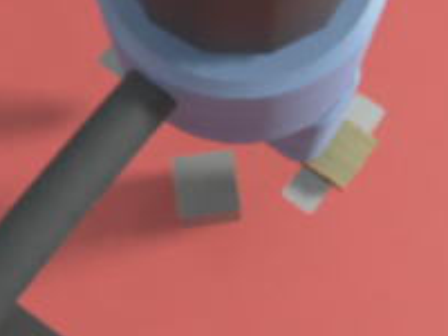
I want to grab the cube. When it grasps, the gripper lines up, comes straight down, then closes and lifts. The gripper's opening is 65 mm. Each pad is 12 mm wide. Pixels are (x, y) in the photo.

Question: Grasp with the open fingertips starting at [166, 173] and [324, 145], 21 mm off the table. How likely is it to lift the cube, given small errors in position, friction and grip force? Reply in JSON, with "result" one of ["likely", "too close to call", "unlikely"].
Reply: {"result": "likely"}
